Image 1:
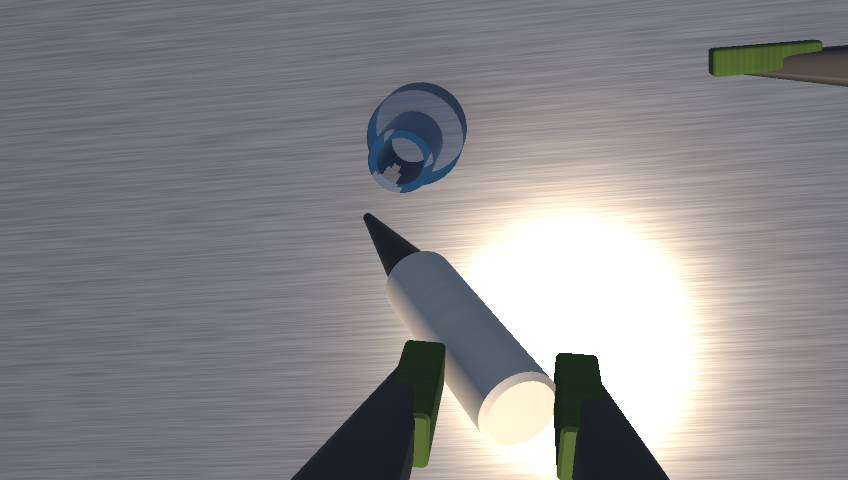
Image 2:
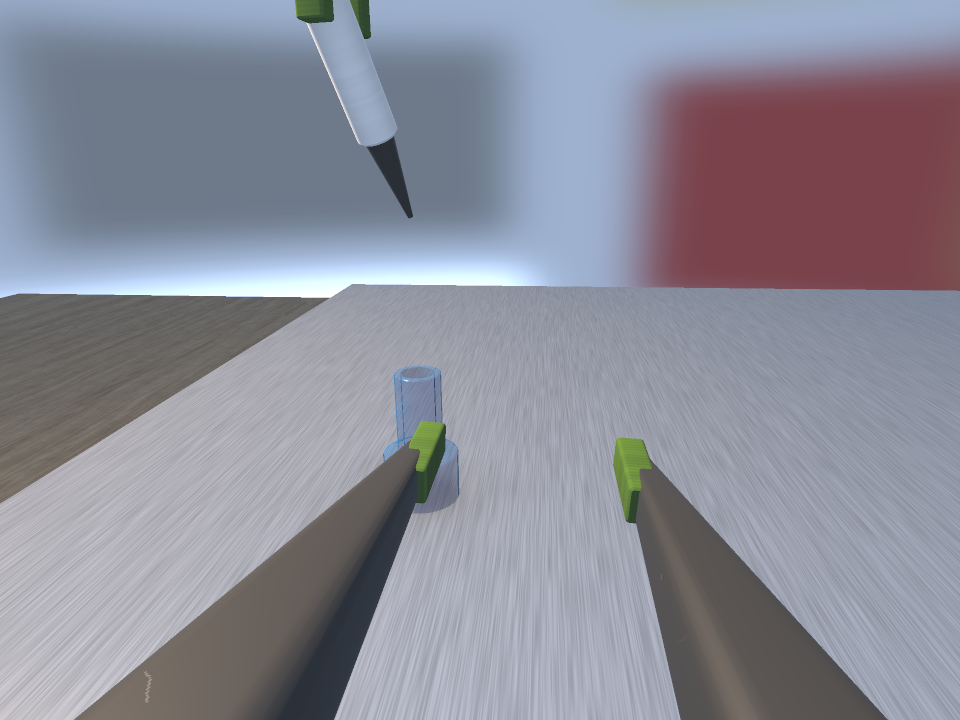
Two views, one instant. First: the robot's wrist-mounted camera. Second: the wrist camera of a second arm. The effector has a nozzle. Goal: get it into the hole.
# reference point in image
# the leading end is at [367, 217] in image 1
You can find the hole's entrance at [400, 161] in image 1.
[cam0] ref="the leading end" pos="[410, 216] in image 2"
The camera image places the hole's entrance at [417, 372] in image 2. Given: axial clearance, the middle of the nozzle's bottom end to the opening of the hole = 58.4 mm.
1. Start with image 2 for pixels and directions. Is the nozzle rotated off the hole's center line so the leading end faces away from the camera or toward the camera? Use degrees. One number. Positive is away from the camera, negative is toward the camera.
24
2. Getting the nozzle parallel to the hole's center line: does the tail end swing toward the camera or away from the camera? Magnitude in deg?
24° away
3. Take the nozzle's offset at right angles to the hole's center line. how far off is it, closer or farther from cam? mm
closer, 0.8 mm
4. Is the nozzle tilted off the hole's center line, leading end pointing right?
yes
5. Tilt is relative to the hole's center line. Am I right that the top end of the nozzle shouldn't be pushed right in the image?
No
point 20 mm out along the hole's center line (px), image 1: [389, 177]
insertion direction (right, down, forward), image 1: [0.11, -0.29, 0.95]
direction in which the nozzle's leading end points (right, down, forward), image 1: [-0.37, -0.43, 0.83]
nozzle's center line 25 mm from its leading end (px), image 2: [384, 150]
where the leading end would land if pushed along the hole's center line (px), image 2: [417, 373]
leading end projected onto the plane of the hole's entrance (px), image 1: [402, 160]
